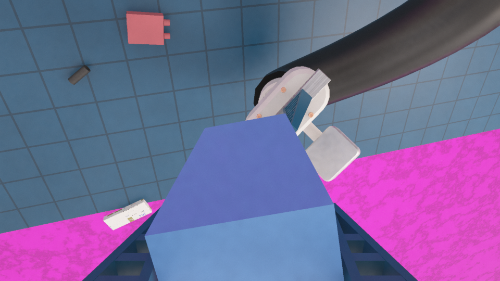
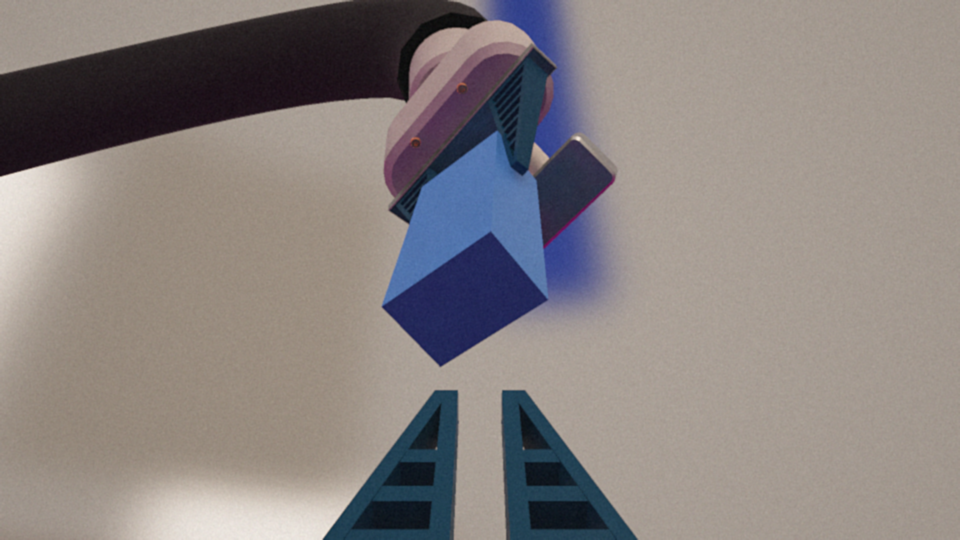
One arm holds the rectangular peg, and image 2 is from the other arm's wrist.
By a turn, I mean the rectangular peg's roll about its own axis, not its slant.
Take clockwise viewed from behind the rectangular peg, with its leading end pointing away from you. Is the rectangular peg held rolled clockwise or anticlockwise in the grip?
Anticlockwise
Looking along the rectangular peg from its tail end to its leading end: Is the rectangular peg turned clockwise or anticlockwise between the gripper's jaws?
Anticlockwise
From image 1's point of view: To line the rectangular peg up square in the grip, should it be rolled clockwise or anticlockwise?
Clockwise
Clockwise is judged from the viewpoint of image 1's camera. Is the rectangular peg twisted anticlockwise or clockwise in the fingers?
Anticlockwise
